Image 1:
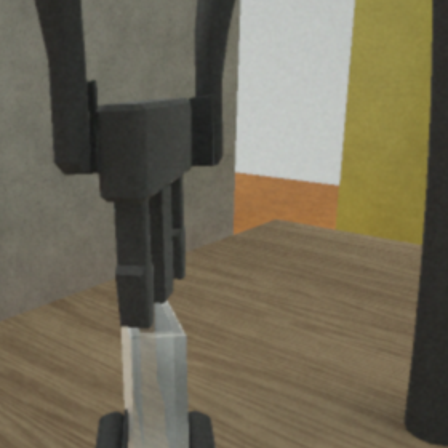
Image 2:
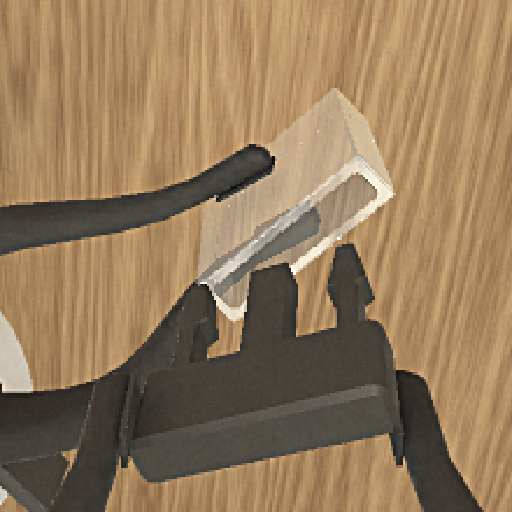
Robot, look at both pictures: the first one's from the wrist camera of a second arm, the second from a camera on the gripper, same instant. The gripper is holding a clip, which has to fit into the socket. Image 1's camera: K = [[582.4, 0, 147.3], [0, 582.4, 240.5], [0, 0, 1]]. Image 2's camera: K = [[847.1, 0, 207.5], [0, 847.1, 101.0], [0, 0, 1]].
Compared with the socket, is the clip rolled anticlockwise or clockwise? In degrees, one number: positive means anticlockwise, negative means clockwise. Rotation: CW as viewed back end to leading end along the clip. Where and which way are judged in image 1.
-21
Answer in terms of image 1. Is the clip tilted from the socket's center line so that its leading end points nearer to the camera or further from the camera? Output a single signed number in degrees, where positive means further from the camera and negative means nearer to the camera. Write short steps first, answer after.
If it were straight, the clip would be seen about 76° from end-on
It's seen about 70° from end-on
Its back end leans 76 - 70 = 6° nearer to the camera, so its leading end points further from the camera
Final answer: 6
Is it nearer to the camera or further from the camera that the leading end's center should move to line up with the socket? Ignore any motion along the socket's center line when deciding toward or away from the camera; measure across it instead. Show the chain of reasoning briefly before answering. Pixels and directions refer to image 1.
Image 1: leading end at [156, 297], socket at [147, 308]
Image 2: leading end at [274, 277], socket at [293, 242]
Let g be the gap along the axis, d the offset away from image 1's camera, and s the offset to the right in image 1
s ≈ 1.9 mm
In image 1 it looks 2.0 mm out along the axis: 0.97 g + 0.25 d = 2.0
In image 2 it looks -4.2 mm across the axis (right is positive): 0.86 d + 0.51 s = -4.2
Solving: g = 3.6 mm, d = -6.0 mm
Final answer: Further
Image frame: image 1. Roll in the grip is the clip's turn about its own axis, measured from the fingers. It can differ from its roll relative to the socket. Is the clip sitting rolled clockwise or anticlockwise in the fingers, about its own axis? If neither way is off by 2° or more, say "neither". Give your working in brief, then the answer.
Across its leading end, its midline runs from [143, 297] to [169, 298]
Square in the fingers, that would run from [145, 295] to [167, 300]
So it's rolled about 20° anticlockwise
Final answer: Anticlockwise
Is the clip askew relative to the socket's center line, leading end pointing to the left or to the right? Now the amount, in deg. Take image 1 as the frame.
0°
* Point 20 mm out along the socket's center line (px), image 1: [144, 217]
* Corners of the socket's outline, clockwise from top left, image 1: [127, 290], [153, 289], [174, 331], [139, 333]
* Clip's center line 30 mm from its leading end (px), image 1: [151, 153]
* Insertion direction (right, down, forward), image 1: [0.03, 0.99, 0.14]
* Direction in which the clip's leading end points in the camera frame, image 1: [0.04, 0.97, 0.25]
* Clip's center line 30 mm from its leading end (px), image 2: [263, 391]
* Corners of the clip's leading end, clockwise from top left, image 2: [189, 287], [353, 241], [363, 267], [201, 311]
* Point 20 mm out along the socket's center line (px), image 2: [300, 302]
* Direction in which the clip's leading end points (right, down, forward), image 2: [0.13, -0.38, 0.91]
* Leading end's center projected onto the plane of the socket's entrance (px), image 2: [274, 267]
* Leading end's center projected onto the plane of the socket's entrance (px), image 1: [157, 315]
